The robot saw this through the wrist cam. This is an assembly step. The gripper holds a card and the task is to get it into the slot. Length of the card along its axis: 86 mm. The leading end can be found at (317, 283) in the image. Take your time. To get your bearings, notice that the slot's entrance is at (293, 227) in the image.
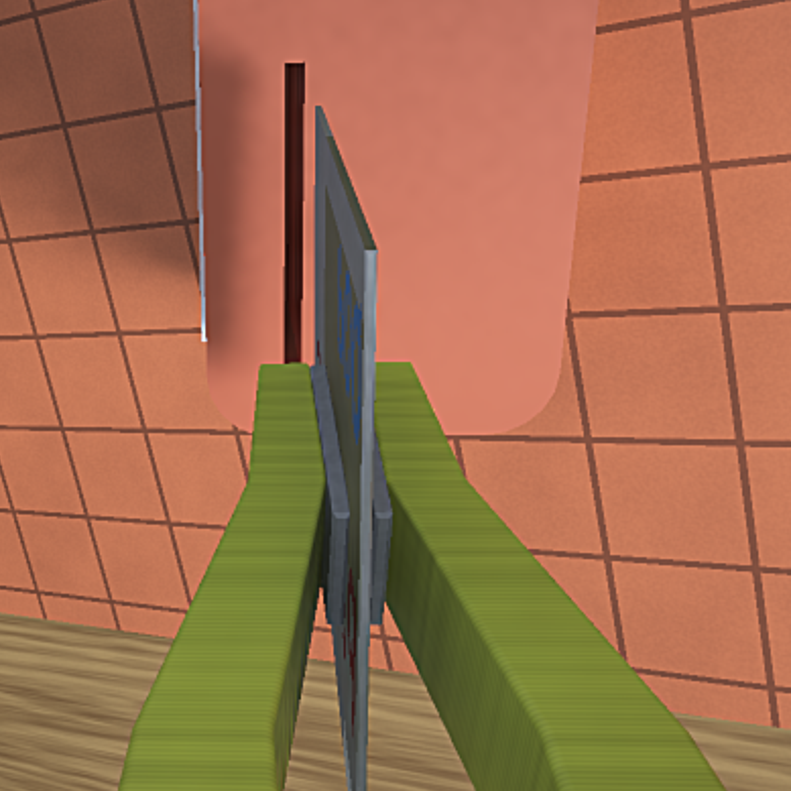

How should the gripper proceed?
Tilt the card's tail end 7 deg farther from the camera, pivoting on its leading end. Move the card 1.4 mm left and 1.4 mm closer to the camera. Then slide it straight in.
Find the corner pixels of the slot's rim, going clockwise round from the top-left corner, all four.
(284, 63), (304, 62), (301, 376), (283, 376)
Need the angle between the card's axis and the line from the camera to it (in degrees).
16 deg
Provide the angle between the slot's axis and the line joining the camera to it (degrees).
20 deg
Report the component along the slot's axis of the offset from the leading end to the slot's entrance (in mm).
22.6 mm
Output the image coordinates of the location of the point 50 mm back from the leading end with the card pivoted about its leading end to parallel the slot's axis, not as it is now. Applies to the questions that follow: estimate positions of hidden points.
(362, 454)
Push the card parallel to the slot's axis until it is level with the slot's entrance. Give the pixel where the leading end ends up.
(303, 233)
